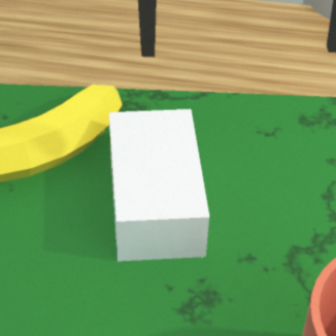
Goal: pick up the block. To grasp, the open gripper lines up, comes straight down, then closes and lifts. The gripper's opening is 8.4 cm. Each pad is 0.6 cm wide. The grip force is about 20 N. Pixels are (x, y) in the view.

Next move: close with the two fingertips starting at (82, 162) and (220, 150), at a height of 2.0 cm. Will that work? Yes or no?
Yes
